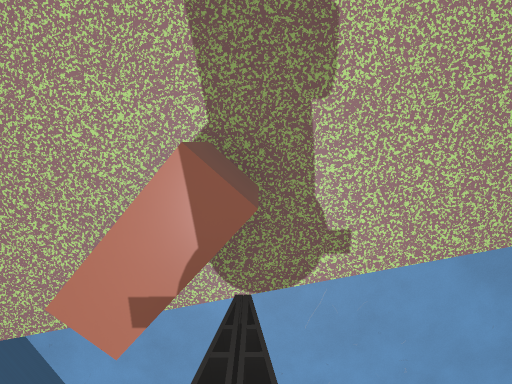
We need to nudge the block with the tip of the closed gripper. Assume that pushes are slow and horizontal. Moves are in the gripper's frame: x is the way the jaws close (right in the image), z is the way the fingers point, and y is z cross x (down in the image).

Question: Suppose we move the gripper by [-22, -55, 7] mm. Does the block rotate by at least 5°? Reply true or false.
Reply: true
